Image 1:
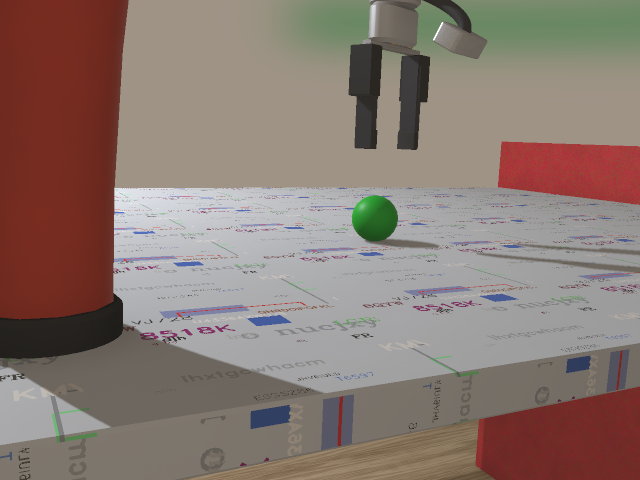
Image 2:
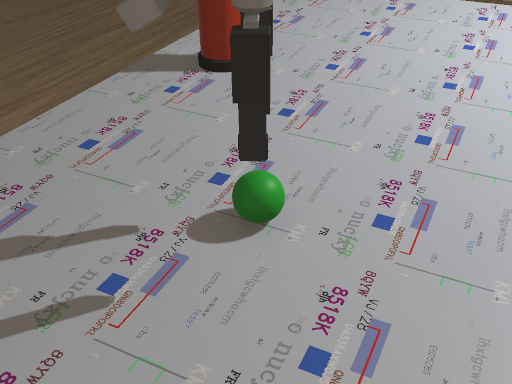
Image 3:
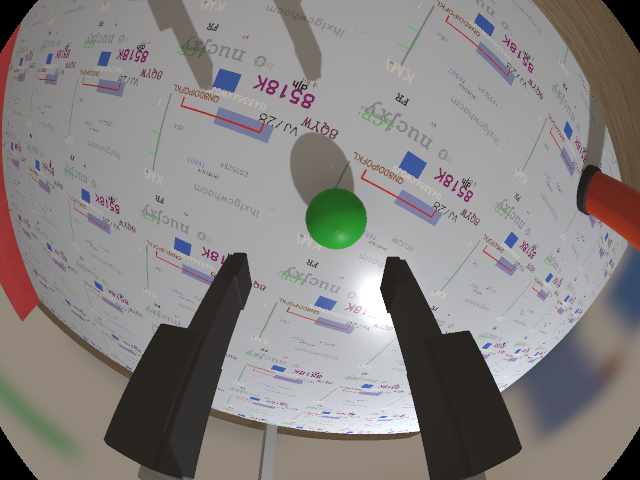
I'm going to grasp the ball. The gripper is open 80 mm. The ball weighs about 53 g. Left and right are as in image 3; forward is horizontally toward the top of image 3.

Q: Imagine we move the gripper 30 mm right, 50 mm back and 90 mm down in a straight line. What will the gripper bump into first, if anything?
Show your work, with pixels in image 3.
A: Path of the gripper's tip: [316, 272] to [347, 259]
Height above the table: 111 mm to 20 mm
Nothing is in the way.
Answer: Nothing
